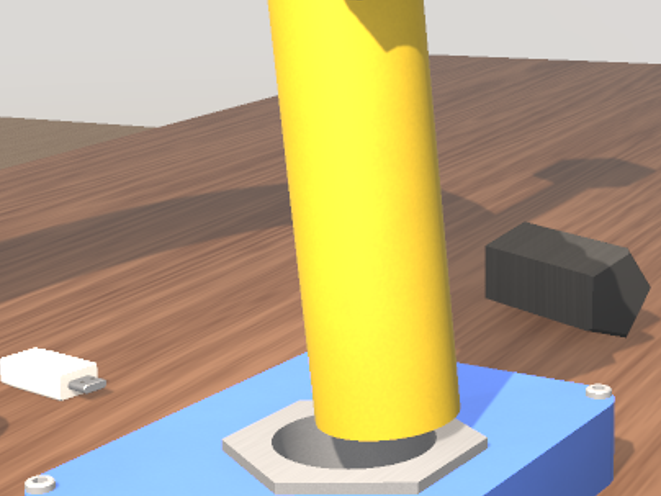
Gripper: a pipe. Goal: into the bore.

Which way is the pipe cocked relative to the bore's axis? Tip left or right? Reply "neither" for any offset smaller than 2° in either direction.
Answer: right
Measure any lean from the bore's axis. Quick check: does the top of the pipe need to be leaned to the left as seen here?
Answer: No.
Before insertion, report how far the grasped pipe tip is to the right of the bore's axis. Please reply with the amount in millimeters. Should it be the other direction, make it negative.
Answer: +7.5
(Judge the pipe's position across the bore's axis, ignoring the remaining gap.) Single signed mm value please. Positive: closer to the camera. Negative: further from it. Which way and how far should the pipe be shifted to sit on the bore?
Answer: 6.9
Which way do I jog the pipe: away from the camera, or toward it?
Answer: toward
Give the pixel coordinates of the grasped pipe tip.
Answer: (387, 413)
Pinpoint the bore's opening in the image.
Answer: (354, 438)
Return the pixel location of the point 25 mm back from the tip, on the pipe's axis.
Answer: (376, 305)
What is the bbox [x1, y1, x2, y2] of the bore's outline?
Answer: [271, 410, 436, 469]
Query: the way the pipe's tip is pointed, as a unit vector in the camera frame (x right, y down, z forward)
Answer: [0.09, 0.97, 0.23]
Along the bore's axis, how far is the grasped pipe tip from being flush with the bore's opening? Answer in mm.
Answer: 3.0 mm
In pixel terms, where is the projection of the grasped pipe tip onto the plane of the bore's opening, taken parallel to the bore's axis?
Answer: (388, 426)
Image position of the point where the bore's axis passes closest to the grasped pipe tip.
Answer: (353, 425)
